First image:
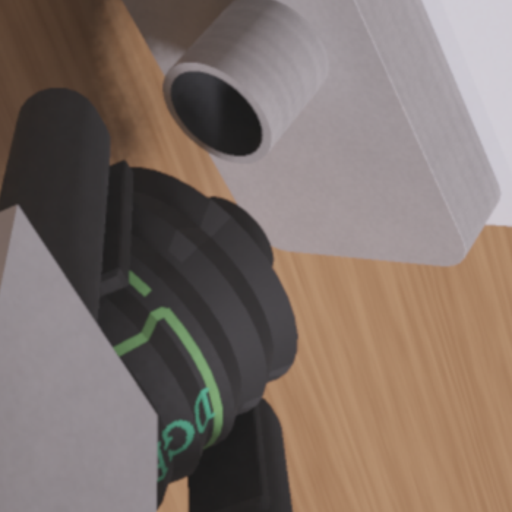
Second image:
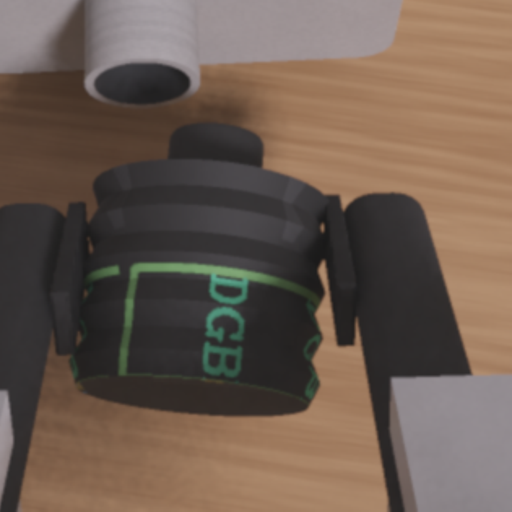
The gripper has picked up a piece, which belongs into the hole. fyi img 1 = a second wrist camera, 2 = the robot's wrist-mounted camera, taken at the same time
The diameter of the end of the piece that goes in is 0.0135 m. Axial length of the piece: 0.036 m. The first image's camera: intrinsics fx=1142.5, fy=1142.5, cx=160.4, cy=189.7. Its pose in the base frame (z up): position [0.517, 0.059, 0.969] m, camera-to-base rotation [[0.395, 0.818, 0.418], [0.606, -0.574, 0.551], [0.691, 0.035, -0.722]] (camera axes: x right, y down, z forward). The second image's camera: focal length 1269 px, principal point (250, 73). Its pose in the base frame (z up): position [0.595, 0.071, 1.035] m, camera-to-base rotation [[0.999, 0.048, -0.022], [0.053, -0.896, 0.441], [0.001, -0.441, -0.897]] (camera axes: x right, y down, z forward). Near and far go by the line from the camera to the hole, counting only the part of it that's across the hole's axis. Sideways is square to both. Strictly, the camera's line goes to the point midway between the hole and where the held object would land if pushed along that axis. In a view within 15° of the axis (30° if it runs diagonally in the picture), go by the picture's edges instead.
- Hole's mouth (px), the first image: (215, 114)
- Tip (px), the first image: (234, 237)
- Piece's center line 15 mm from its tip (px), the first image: (158, 307)
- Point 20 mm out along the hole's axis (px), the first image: (129, 214)
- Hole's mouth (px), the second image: (142, 84)
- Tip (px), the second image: (217, 139)
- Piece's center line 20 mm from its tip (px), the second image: (204, 276)
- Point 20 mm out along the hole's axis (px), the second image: (144, 209)
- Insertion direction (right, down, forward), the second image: [-0.05, -0.90, 0.44]
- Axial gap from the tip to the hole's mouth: 11.9 mm
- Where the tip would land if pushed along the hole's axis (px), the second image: (214, 64)
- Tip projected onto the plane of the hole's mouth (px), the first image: (280, 177)
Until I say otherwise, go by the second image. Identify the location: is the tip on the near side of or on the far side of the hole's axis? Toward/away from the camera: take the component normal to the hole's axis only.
Near side
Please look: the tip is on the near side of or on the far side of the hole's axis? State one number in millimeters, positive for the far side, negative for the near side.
-6.0
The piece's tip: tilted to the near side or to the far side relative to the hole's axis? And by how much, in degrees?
3 degrees to the near side
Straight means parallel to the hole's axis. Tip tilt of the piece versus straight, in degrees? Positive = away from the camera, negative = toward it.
-3°
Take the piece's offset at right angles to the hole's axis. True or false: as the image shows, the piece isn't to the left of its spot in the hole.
True
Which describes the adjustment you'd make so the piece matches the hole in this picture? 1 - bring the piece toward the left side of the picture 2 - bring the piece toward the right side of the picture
1
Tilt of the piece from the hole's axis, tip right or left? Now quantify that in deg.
7 degrees right
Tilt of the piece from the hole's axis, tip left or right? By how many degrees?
7 degrees right
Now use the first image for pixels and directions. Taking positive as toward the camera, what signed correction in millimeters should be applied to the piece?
+1.8 mm
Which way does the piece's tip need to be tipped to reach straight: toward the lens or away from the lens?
Toward the lens, by 2°.
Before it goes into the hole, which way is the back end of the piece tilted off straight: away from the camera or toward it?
The back end is tilted 2° toward the camera.
